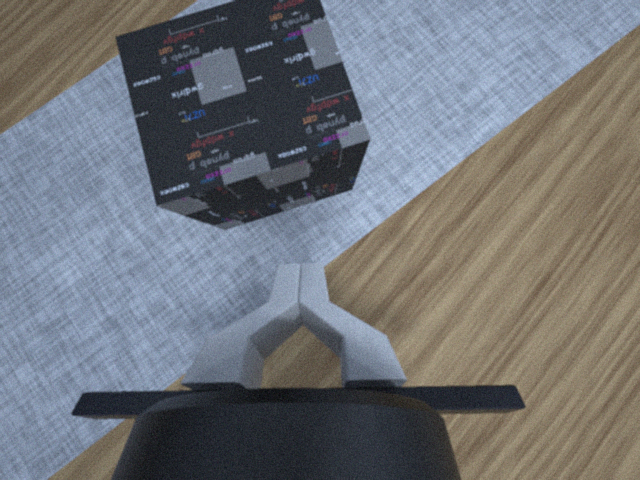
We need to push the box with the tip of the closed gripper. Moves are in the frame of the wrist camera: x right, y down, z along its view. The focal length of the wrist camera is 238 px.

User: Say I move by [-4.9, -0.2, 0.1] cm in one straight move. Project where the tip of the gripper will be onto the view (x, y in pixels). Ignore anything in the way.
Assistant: [193, 273]

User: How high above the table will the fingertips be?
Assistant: 5.5 cm

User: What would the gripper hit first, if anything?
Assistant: Nothing

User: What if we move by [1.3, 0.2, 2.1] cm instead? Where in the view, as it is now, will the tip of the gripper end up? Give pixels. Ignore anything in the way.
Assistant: [329, 276]
